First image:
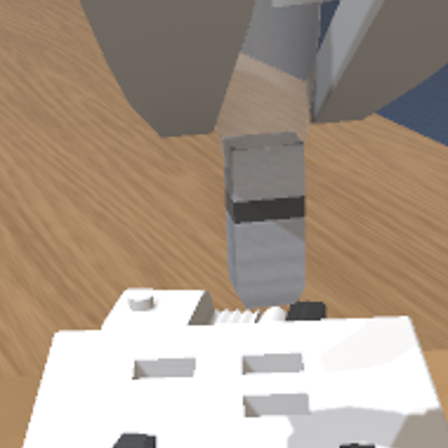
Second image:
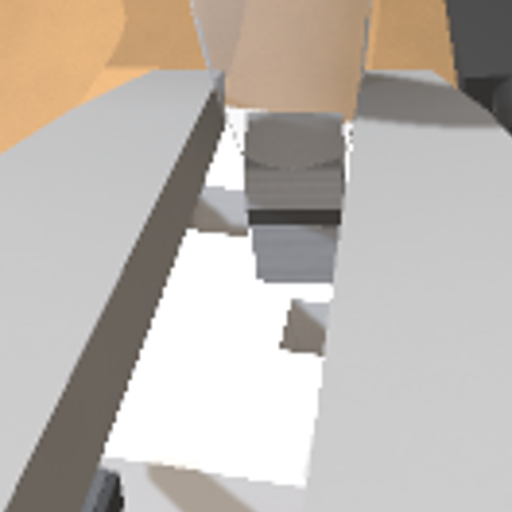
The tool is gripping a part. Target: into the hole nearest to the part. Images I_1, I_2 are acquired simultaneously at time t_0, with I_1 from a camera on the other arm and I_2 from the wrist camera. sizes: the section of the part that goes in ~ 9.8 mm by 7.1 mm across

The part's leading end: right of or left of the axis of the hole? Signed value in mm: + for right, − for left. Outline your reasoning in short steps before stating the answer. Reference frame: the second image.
Lower end at (304, 265), hole at (325, 329)
Gap along the axis ≈ 18.4 mm
Pushed straight in, it lands at (312, 349)
Its miss has a component of 14.7 px left
Scale that way ≈ 8.25 px/mm
Offset = 14.7 / 8.25 = 1.8 mm
Answer: -1.8
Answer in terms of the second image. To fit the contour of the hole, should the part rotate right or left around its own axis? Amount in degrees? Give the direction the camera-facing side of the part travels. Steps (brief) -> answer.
Across its lower end, its midline runs from (272, 265) to (335, 265)
Matched to the hole, that would run from (273, 260) to (335, 269)
So it's rolled about 9° right
Answer: Left, 9 degrees
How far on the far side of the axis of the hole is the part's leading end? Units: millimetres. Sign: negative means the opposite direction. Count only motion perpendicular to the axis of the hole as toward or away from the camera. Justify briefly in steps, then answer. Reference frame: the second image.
The second image: lower end at (304, 265), hole at (325, 329)
The first image: lower end at (267, 299), hole at (276, 404)
Let g be the gap along the axis, d the offset away from the second image's camera, and s the offset to the right in the second image
s ≈ -1.8 mm
In the second image it looks 7.2 mm out along the axis: 0.51 g + 0.86 d + 0.01 s = 7.2
In the first image it looks 15.1 mm out along the axis: 0.89 g + 0.43 d + 0.14 s = 15.1
Solving: g = 18.5 mm, d = -2.6 mm
Answer: -2.6
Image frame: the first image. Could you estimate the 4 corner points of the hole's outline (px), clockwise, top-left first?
(243, 395), (307, 392), (311, 414), (243, 417)
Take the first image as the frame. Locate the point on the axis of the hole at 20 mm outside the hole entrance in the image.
(272, 281)
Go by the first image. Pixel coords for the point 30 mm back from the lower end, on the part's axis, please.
(261, 85)
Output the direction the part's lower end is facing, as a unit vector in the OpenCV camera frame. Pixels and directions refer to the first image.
[0.04, 0.86, 0.50]
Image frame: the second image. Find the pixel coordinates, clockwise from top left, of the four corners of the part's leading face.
(274, 245), (336, 246), (334, 285), (271, 284)
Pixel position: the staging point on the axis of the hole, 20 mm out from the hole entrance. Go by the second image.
(317, 236)
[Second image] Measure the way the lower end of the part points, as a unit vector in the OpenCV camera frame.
[-0.01, 0.70, 0.72]
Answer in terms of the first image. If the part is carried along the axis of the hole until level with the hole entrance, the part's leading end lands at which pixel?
(270, 413)
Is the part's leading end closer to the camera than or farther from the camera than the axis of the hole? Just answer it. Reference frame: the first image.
Closer
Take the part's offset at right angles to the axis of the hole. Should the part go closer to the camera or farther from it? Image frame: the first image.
Farther
